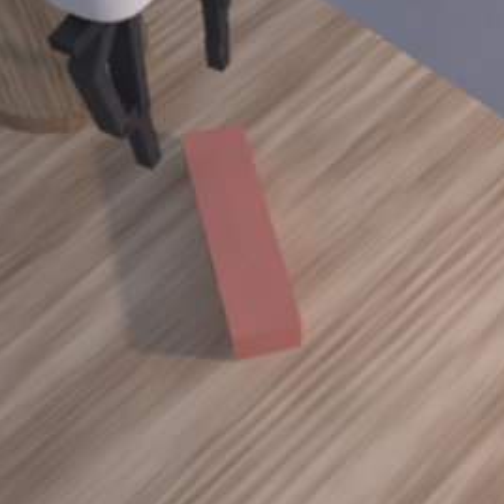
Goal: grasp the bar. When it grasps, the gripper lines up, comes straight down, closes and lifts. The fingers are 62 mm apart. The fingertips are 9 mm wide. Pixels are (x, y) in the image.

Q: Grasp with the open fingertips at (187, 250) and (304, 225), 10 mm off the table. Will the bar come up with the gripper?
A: Yes.
